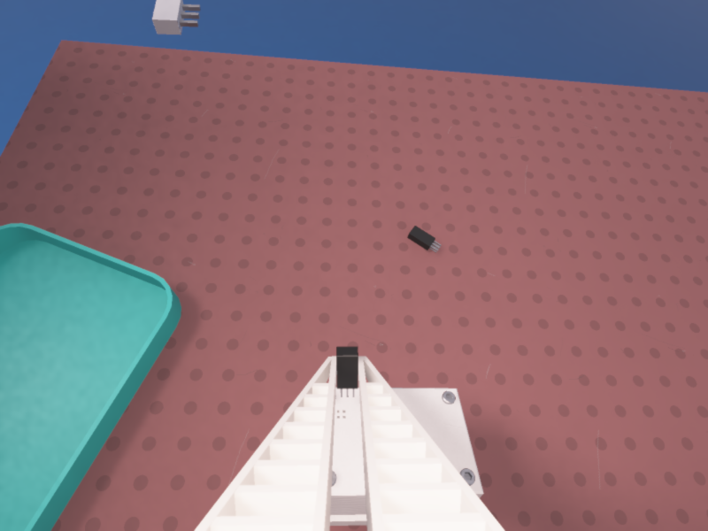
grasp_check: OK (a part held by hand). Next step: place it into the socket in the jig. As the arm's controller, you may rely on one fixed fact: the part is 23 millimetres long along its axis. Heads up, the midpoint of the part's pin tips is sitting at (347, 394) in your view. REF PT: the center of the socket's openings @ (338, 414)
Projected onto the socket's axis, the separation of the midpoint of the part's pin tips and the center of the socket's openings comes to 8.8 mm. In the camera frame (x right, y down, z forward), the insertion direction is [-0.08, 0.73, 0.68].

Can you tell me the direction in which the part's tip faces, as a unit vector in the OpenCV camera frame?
[0.00, 0.89, 0.46]
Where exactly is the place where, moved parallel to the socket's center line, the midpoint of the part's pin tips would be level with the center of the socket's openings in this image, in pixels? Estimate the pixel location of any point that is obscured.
(346, 404)
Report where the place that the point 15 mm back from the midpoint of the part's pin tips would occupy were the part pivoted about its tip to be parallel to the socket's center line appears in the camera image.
(350, 375)
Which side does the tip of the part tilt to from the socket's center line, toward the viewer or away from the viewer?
Toward
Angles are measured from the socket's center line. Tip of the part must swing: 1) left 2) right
1
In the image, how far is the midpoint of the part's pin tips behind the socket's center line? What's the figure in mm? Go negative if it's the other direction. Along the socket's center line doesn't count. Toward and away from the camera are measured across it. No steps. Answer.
+4.8
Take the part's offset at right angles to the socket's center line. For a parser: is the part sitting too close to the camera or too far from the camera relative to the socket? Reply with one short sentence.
It is too far from the camera.
